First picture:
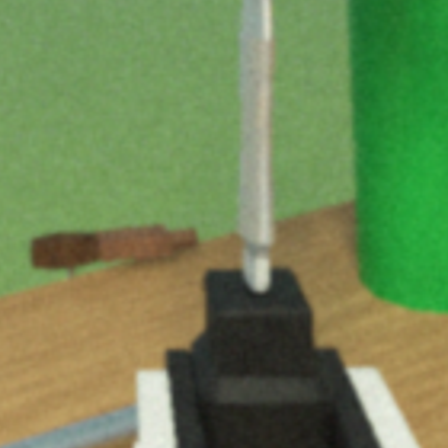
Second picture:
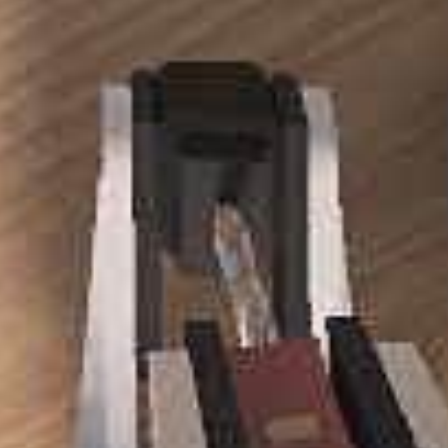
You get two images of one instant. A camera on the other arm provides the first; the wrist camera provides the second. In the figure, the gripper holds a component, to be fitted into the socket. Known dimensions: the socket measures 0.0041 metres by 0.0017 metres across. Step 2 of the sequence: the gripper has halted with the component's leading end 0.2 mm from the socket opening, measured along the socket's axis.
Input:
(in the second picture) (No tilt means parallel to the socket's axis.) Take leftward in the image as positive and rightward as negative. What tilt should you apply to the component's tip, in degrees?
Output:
-3°
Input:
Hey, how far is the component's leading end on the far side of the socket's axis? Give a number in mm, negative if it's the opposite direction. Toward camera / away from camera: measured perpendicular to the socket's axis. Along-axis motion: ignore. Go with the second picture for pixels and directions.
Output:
0.2
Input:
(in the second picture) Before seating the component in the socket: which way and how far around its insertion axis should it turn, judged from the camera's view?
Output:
clockwise 10°
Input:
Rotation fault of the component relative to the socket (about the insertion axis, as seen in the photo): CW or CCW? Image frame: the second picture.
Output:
CCW
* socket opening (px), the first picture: [255, 287]
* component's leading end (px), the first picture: [255, 286]
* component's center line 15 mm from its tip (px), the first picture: [256, 118]
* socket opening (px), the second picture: [226, 218]
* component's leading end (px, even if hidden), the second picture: [226, 221]
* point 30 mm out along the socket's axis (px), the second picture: [256, 396]
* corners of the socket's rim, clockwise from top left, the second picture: [216, 195], [235, 196], [236, 241], [217, 241]
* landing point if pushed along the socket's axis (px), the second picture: [226, 220]
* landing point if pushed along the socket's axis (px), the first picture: [255, 288]
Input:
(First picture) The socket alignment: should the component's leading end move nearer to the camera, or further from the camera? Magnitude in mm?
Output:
0.2 mm further
